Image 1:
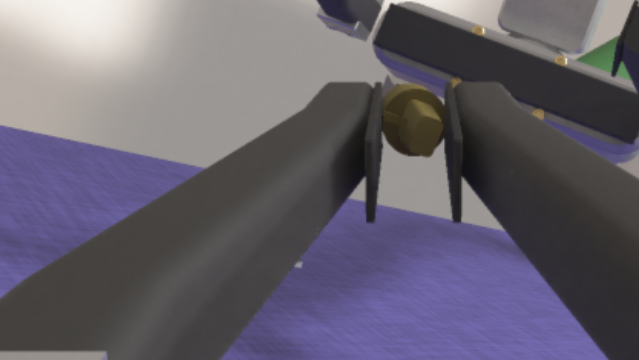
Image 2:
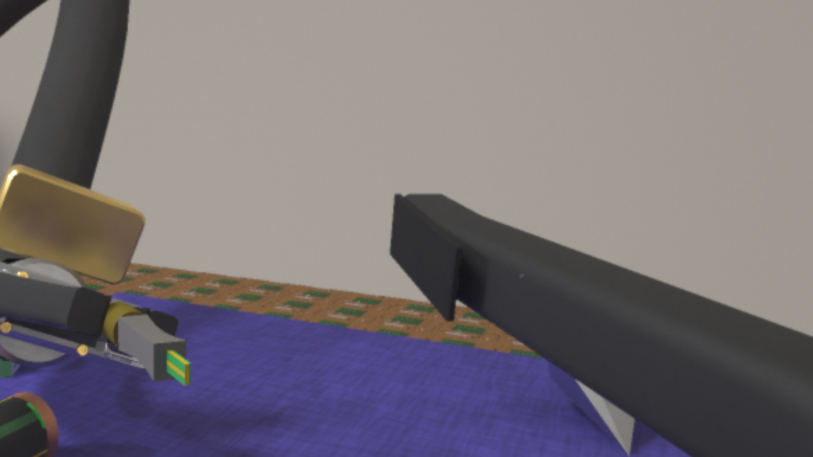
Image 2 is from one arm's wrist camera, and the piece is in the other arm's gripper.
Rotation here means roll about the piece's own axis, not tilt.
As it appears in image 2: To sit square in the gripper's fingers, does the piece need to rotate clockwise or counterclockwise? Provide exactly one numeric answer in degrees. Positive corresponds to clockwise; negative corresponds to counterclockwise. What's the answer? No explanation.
21

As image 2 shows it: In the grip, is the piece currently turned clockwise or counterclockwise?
Counterclockwise
